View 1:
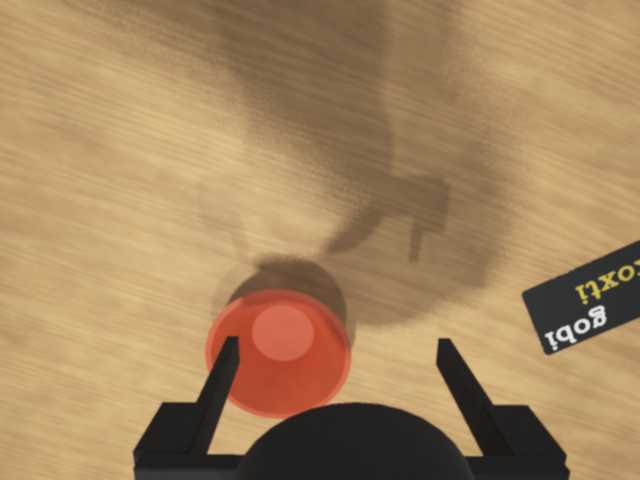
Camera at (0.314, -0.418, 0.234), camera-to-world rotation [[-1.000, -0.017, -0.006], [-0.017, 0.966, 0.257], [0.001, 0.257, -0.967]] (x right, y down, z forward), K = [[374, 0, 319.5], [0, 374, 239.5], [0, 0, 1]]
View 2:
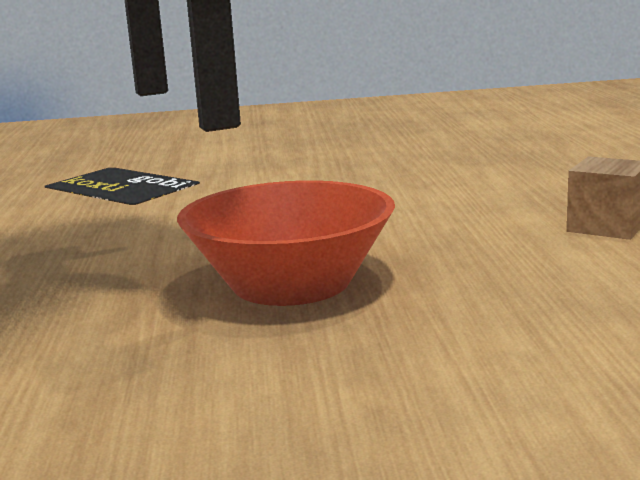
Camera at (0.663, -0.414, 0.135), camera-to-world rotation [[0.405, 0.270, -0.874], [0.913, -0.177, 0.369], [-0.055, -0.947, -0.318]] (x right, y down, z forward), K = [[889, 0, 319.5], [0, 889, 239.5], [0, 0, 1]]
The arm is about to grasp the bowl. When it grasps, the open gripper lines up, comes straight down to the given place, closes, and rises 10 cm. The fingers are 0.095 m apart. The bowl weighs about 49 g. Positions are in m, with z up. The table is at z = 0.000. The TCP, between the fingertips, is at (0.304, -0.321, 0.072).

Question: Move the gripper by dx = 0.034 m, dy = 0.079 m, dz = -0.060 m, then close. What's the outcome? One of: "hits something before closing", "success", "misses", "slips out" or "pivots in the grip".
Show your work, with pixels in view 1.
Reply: Open fingertips: (212, 401) and (350, 403)
Their height above the table: 0.012 m
Way in: clear.
The fingers overlap it by 0.021 m from their tips.
They meet a corner or a slope.
That's too steep for friction to hold.
Answer: slips out

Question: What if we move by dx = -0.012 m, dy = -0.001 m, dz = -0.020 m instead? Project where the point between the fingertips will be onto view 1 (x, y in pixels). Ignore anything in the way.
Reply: (359, 326)

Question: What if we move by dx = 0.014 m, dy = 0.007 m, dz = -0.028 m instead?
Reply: (310, 332)
